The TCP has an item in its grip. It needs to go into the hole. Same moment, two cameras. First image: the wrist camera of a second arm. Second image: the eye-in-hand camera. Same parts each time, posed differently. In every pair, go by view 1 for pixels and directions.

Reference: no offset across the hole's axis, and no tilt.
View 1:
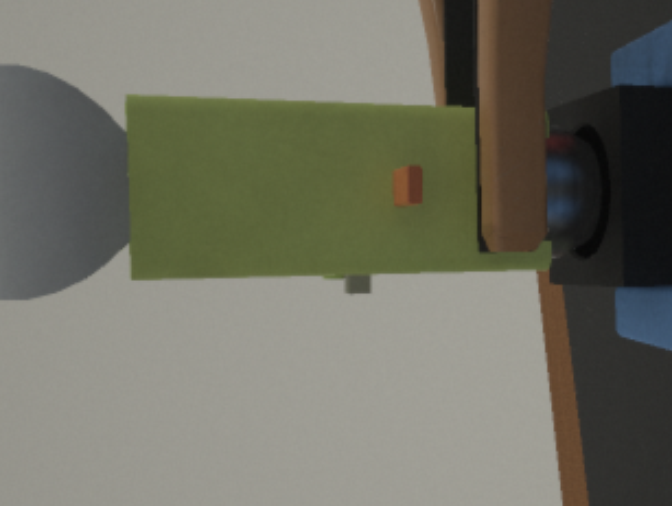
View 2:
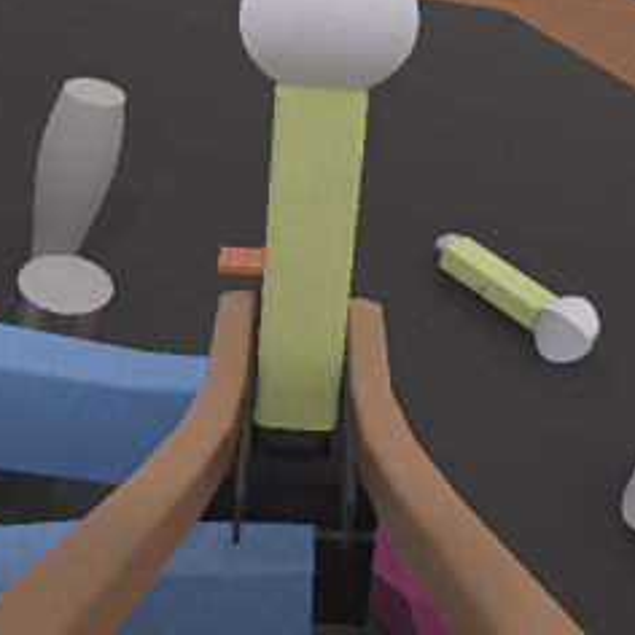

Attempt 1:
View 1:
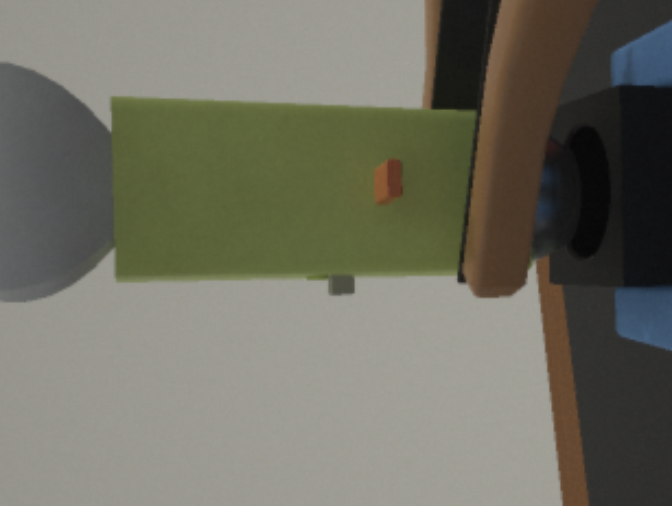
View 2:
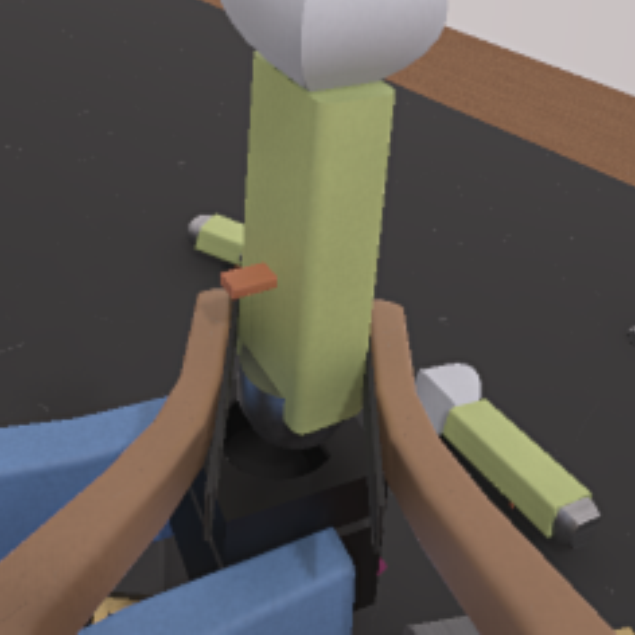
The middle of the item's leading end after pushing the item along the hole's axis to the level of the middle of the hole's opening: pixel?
(573, 195)

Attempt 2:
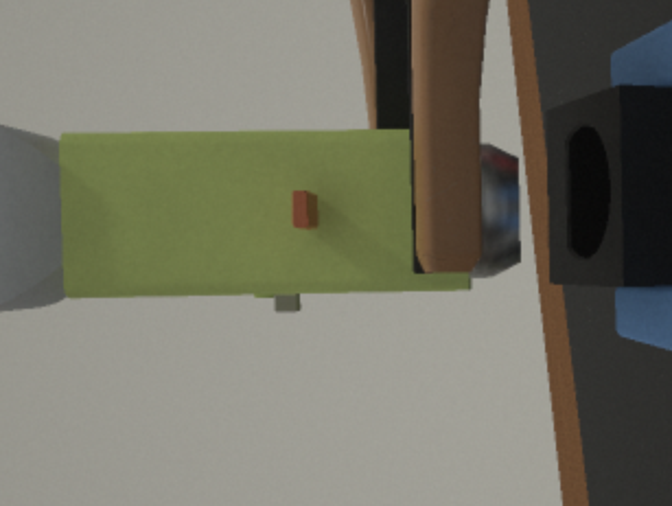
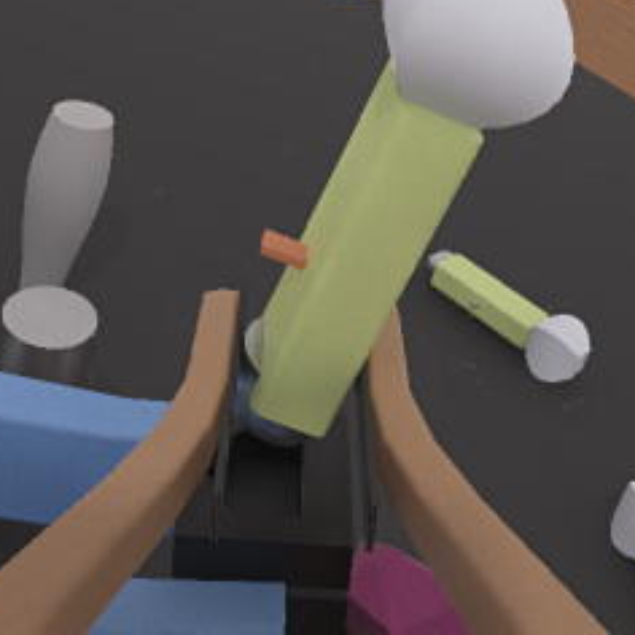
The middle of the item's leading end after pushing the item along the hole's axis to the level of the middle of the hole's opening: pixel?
(582, 210)

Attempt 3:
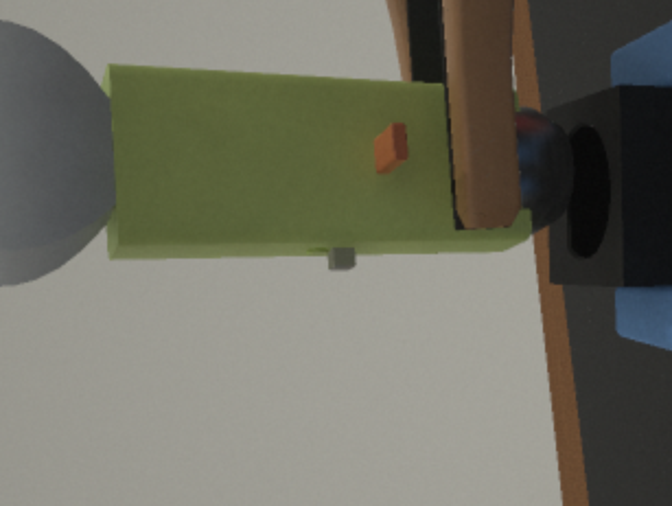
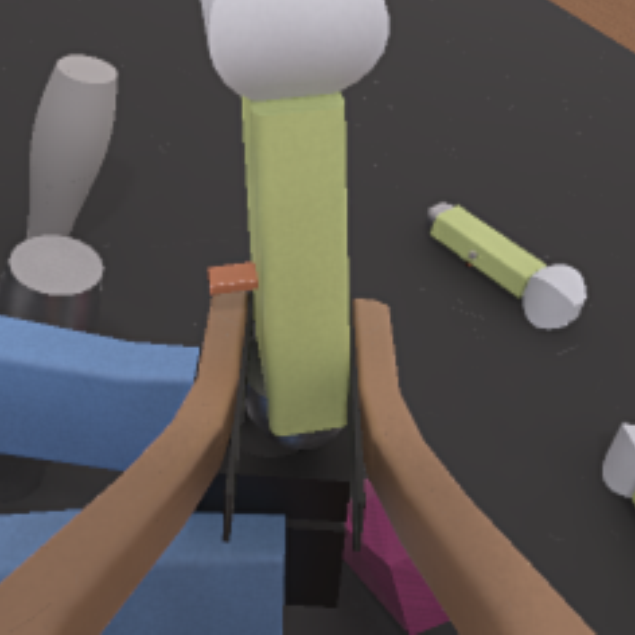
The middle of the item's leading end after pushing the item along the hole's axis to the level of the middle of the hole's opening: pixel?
(566, 172)

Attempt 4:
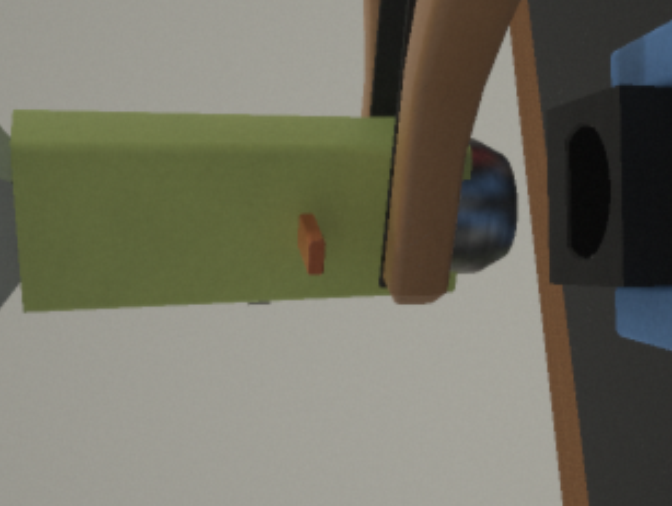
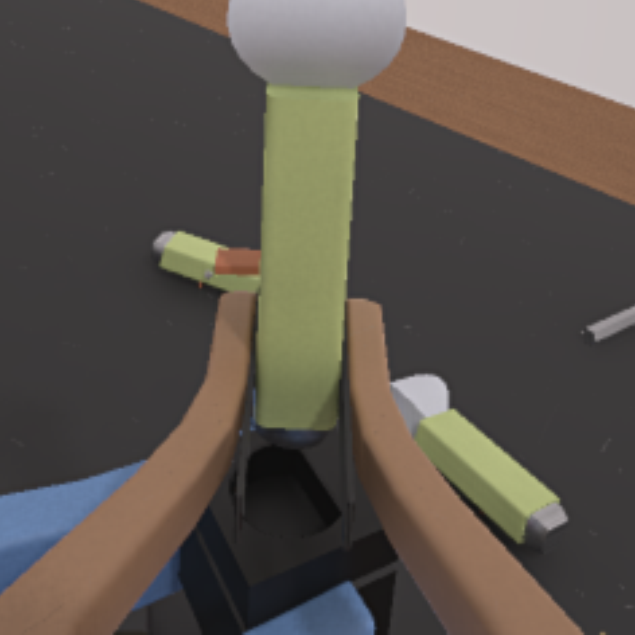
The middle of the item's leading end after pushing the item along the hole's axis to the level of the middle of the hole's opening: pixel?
(578, 205)

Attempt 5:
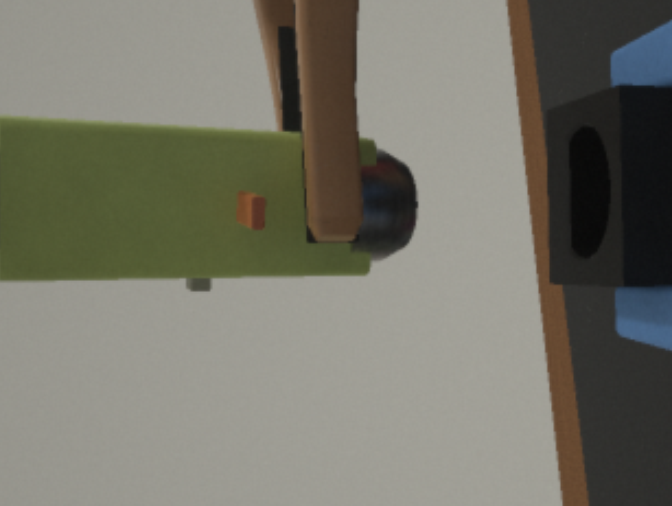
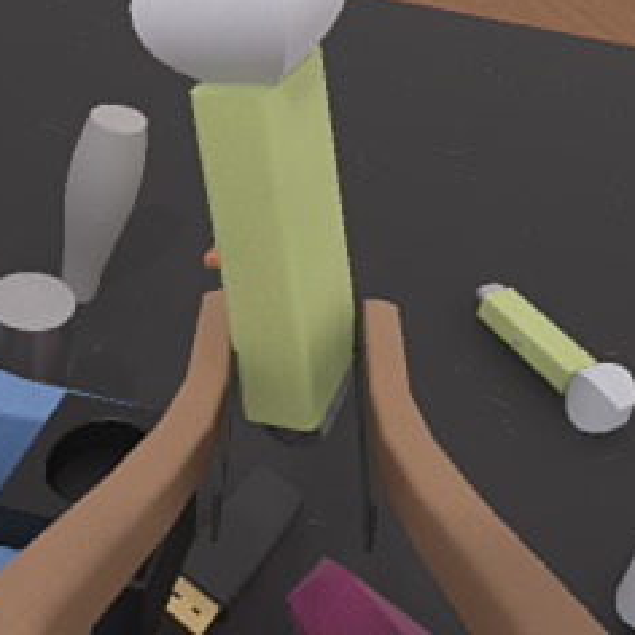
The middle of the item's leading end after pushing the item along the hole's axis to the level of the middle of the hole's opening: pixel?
(500, 205)
